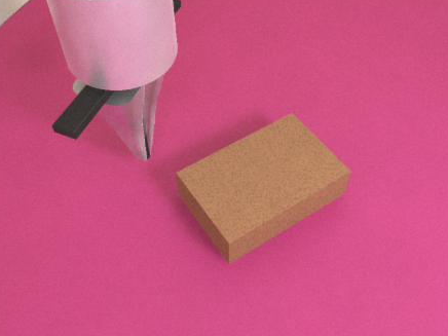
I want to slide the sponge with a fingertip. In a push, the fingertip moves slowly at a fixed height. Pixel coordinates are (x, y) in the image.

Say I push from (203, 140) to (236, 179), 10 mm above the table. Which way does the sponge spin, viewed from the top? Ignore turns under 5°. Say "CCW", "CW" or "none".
CCW
